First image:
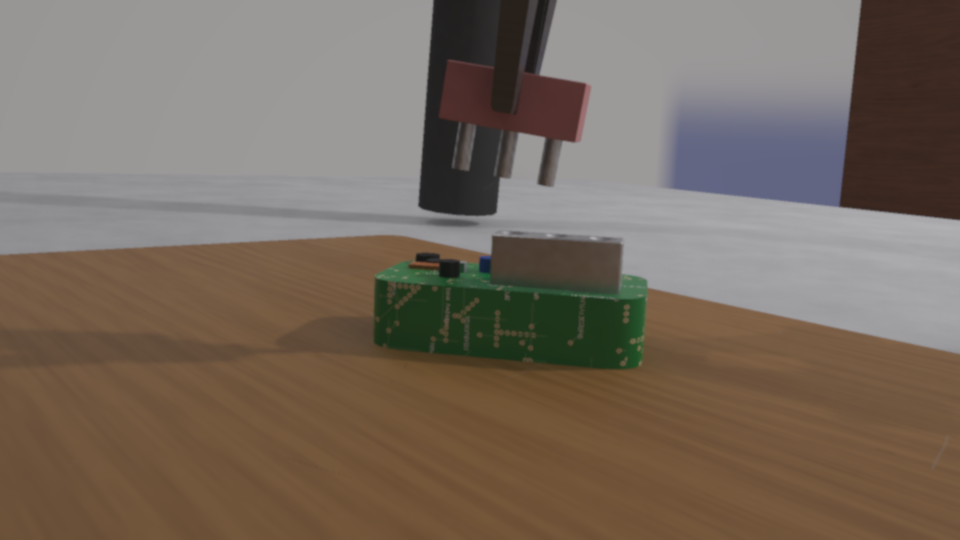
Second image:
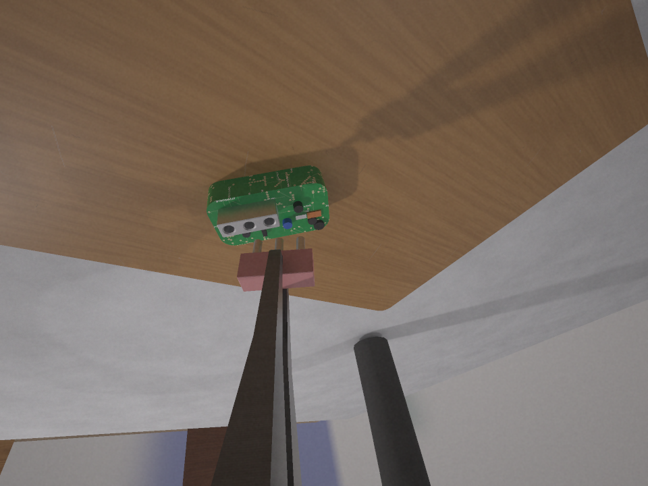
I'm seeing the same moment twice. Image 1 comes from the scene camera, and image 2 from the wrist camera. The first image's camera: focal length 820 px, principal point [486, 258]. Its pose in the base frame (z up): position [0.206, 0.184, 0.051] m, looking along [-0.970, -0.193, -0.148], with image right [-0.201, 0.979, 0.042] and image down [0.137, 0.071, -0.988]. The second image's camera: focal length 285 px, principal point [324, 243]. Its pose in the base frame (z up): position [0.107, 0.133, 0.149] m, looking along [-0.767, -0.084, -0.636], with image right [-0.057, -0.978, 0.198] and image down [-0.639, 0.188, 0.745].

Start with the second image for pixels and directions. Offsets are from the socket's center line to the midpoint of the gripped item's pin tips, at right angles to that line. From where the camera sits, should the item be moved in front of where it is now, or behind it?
behind

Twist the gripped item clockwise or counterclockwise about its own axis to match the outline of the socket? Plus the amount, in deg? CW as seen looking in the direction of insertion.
counterclockwise, 2 degrees

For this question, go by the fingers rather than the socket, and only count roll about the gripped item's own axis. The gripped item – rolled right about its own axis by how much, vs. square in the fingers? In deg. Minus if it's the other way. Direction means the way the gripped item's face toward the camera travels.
0

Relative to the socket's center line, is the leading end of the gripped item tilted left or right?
right

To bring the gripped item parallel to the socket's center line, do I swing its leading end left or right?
left
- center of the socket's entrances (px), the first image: [558, 235]
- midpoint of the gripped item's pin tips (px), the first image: [502, 177]
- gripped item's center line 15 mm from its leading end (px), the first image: [512, 122]
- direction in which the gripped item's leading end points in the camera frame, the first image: [-0.17, 0.97, 0.20]
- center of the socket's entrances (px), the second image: [249, 226]
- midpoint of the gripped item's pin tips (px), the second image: [279, 240]
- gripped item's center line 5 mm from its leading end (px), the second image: [279, 247]
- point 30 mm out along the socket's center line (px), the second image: [251, 266]
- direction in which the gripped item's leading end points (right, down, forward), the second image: [-0.06, -0.75, 0.66]
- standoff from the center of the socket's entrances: 15.0 mm
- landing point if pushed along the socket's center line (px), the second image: [277, 222]
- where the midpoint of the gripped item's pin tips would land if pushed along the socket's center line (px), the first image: [499, 231]
